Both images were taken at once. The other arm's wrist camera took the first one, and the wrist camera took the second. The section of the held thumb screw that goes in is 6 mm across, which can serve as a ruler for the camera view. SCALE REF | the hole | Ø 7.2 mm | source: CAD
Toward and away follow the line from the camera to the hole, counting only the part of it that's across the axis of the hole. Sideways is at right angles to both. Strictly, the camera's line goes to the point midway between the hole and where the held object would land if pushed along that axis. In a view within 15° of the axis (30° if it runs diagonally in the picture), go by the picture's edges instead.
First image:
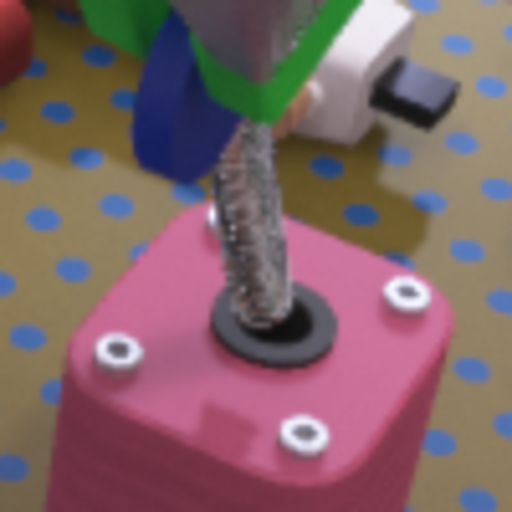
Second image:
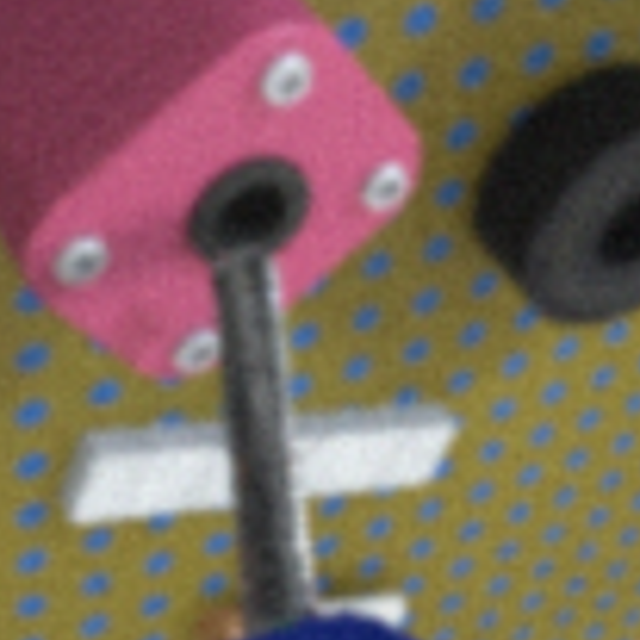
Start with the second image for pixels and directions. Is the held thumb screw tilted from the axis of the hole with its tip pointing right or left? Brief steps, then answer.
Tip at x=243, y=269
30 mm back along its center line: x=276, y=583
If it were straight, that would be at x=416, y=511
The difference has a component of 156.9 px left
At about 13.07 px/mm, that's 156.9 / 13.07 = 12.0 mm
Its rear end leans asin(12.0 / 30) = 24° that way, so its tip points right
Answer: right
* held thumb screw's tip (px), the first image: x=261, y=300
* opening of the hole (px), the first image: x=274, y=318
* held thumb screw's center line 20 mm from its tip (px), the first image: x=244, y=189
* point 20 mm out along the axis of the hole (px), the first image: x=308, y=153
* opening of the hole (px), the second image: x=252, y=217
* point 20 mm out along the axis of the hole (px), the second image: x=361, y=363
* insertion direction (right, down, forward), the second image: [-0.47, -0.61, 0.64]
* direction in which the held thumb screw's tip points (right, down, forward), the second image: [-0.11, -0.80, 0.59]
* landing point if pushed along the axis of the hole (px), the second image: x=222, y=238
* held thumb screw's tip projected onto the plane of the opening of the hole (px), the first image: x=254, y=334
